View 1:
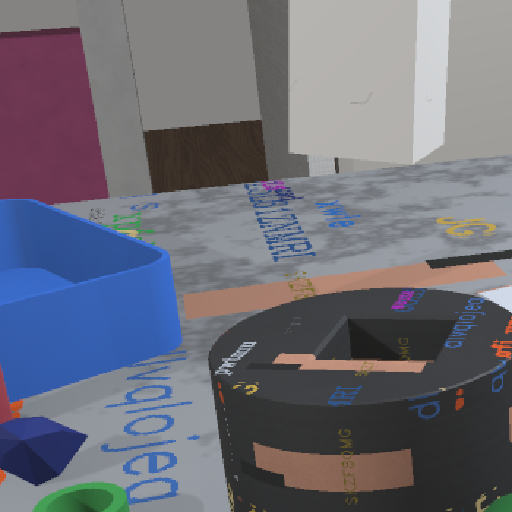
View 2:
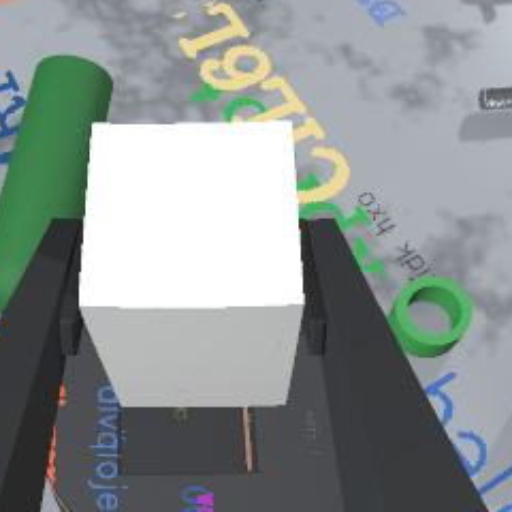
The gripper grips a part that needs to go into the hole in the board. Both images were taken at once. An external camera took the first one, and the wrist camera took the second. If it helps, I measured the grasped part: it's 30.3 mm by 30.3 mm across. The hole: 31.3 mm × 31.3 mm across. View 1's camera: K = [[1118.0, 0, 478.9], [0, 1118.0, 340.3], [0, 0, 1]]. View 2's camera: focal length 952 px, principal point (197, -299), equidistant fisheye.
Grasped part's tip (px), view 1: (369, 148)
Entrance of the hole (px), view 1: (387, 336)
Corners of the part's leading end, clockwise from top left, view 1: (289, 152), (331, 133), (443, 144), (412, 164)
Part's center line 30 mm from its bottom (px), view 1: (372, 22)
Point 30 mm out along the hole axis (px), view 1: (378, 227)
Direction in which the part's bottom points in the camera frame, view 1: [-0.06, 0.94, 0.34]
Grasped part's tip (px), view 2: (203, 335)
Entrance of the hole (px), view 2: (188, 411)
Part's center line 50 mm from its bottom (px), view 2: (193, 235)
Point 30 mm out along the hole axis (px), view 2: (196, 374)
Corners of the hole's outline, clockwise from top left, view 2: (121, 353), (250, 352), (259, 469), (121, 471)
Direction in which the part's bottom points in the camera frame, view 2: [0.03, 0.83, 0.55]
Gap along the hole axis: 50.6 mm
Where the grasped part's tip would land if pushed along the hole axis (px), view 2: (188, 406)
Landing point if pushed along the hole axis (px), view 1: (385, 338)

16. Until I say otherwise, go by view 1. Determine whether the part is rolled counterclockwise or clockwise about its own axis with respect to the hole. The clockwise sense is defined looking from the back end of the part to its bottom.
Clockwise

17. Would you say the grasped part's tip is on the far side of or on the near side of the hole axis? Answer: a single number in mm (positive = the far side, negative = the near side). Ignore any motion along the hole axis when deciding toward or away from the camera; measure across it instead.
-1.3

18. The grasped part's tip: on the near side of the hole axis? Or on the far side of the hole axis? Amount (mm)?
Near side, 1.3 mm

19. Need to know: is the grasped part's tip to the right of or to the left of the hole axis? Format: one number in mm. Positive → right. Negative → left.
-0.5

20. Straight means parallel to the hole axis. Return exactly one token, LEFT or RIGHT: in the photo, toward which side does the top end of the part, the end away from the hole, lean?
RIGHT

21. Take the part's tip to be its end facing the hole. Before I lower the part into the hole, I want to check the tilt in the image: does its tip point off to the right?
No

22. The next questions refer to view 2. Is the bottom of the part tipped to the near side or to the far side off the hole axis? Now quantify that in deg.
Far side, 4°
